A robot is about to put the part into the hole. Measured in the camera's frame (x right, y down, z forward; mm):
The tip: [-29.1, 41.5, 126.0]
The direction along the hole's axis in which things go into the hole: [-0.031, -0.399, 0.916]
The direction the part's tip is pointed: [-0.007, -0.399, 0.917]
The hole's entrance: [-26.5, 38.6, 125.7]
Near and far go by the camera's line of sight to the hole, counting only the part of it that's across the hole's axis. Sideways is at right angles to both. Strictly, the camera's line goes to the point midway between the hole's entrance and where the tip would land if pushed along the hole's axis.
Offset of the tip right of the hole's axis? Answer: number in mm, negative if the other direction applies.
-1.8

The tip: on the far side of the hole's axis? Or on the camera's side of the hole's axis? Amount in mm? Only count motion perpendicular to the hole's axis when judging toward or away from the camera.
Far side, 3.4 mm

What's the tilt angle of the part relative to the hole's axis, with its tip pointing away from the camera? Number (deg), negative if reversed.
0

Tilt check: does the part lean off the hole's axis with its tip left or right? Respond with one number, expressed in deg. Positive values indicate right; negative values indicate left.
1
